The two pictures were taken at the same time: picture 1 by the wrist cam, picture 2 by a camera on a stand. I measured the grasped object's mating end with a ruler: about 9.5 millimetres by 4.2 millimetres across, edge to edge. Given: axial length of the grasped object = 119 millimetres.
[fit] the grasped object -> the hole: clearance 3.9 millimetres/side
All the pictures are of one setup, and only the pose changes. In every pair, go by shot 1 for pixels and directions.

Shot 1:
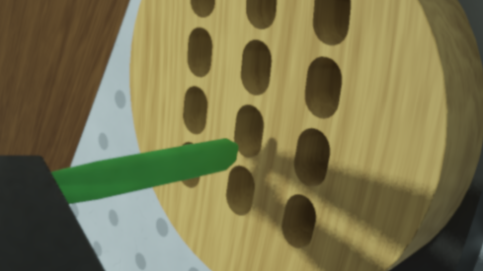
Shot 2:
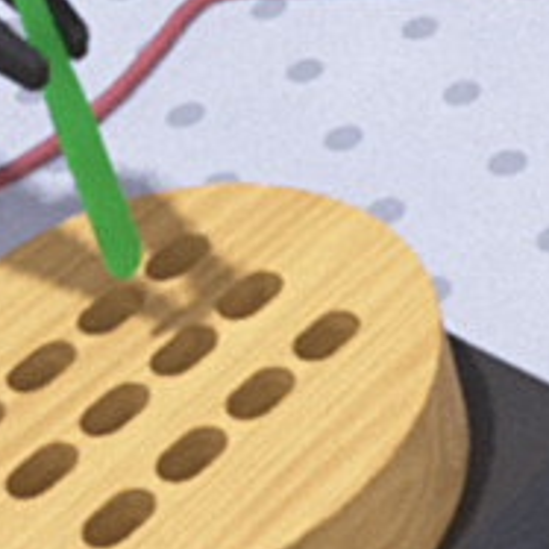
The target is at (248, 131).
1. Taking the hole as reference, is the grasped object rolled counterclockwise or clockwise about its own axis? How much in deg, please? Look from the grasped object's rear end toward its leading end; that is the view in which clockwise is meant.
0 degrees
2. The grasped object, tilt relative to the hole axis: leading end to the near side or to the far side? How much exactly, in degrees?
0 degrees
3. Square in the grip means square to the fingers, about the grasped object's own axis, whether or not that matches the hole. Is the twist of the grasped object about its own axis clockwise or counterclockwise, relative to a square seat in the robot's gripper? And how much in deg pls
0 degrees
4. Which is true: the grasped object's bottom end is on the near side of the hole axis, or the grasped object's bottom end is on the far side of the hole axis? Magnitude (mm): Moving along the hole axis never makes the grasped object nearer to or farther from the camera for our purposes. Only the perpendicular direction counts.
10.3 mm to the near side
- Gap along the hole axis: 19.3 mm

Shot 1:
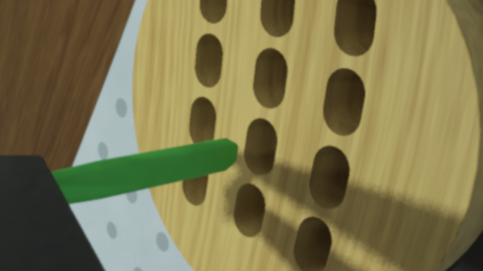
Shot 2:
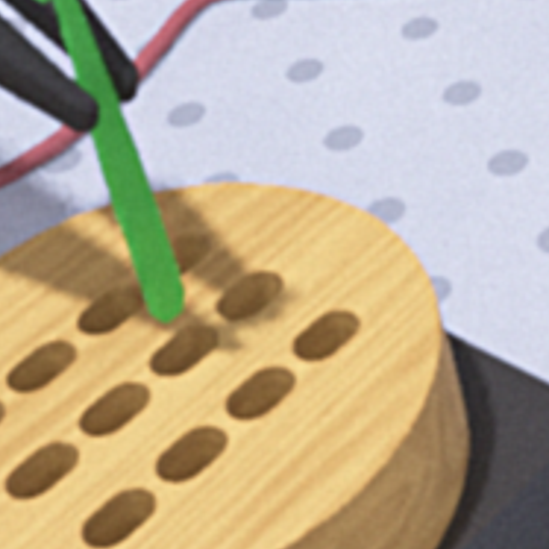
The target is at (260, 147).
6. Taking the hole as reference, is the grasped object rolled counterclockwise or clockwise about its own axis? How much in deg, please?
0 degrees
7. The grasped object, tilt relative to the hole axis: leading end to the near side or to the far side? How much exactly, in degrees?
0 degrees
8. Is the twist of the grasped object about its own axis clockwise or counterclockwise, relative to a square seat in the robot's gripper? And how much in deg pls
0 degrees
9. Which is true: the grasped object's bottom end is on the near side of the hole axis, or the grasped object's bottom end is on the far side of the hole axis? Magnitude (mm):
0.0 mm
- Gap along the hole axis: 11.5 mm

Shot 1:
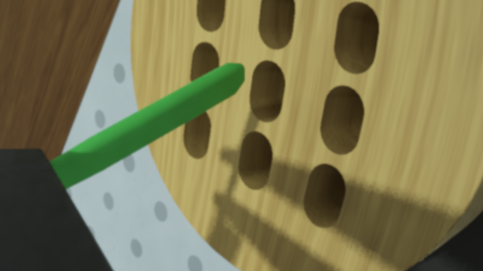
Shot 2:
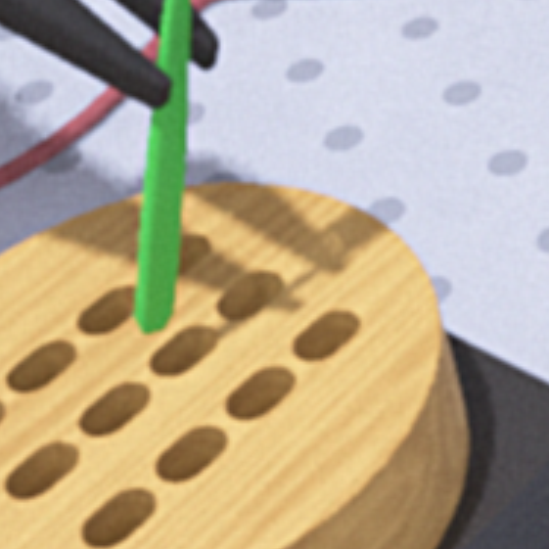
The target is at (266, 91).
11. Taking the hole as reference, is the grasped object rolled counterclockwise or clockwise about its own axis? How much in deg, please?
10 degrees clockwise
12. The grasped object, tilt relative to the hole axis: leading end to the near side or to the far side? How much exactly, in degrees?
9 degrees to the near side
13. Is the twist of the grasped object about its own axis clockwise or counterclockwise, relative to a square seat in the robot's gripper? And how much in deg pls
12 degrees clockwise
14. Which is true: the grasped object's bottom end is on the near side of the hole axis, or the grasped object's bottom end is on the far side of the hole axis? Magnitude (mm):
1.6 mm to the near side
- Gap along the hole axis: 11.7 mm

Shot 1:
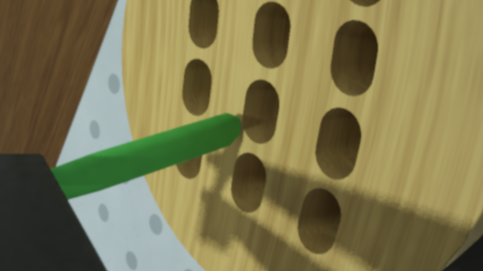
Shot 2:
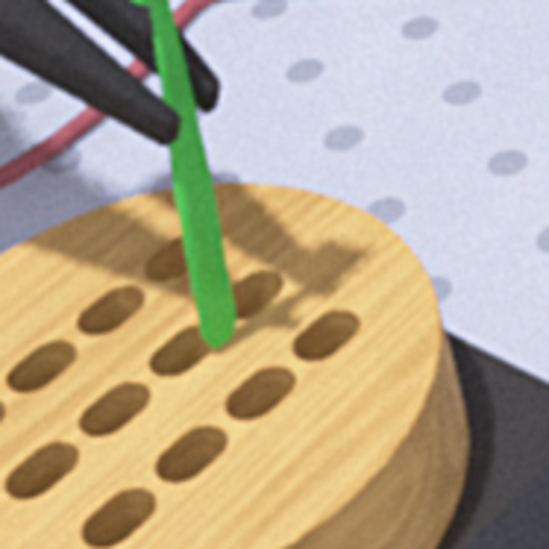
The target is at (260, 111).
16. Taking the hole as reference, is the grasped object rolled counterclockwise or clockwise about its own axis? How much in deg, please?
1 degree counterclockwise
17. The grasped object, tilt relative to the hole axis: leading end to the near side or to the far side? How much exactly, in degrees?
3 degrees to the near side
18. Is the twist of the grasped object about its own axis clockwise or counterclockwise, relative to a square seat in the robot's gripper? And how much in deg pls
0 degrees
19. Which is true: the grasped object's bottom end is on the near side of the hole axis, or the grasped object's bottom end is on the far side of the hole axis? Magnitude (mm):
8.2 mm to the far side
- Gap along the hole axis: 1.3 mm

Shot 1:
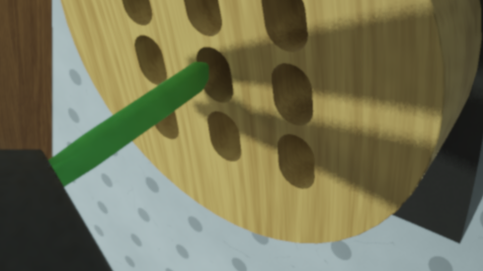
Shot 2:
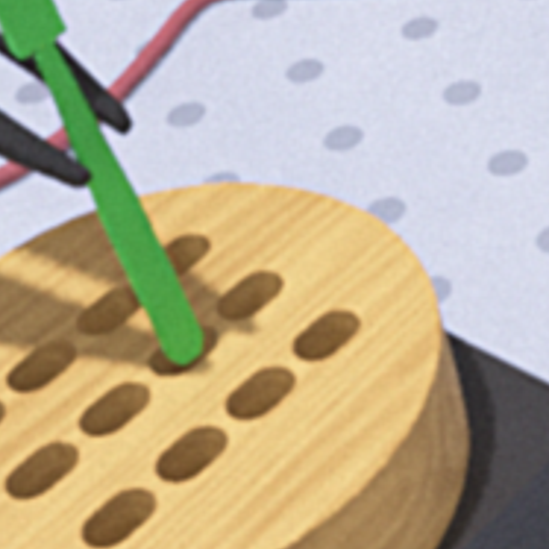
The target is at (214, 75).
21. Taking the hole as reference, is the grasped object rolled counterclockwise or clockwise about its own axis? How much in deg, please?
10 degrees clockwise
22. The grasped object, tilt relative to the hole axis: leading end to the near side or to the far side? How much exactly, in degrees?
5 degrees to the far side
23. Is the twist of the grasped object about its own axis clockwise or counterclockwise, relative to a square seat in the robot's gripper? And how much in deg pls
7 degrees clockwise
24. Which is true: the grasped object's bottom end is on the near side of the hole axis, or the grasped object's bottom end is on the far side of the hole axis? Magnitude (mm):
2.0 mm to the far side
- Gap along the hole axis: 0.4 mm

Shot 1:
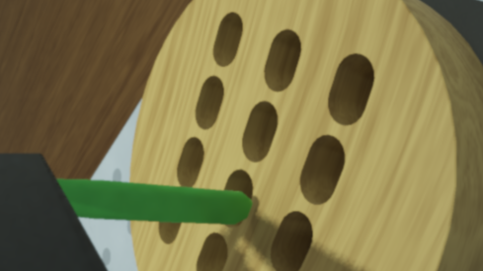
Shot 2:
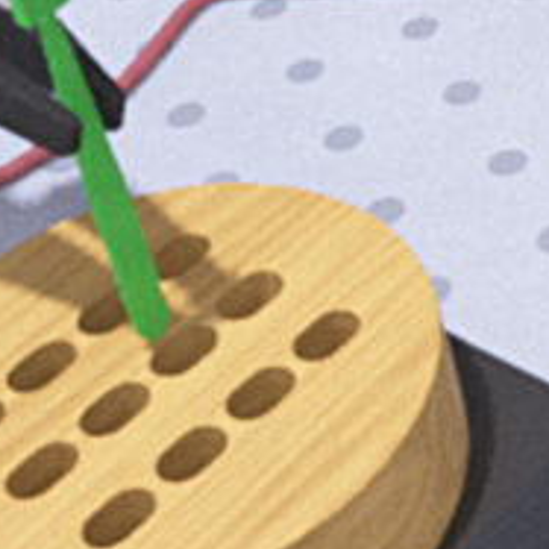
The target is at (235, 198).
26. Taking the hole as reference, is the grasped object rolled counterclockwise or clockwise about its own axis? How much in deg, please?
1 degree counterclockwise
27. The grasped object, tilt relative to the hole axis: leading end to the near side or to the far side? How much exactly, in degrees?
0 degrees
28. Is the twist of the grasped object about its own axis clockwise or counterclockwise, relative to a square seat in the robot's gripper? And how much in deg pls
2 degrees clockwise
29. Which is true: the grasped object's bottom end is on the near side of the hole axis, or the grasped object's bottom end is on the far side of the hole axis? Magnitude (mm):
7.5 mm to the near side
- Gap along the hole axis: 2.1 mm
